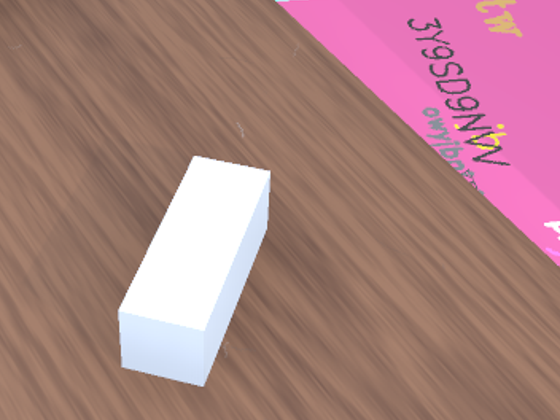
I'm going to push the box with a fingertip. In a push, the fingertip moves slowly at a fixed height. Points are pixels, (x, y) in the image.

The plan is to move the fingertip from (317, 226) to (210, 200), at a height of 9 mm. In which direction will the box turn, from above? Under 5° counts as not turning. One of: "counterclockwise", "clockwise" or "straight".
counterclockwise
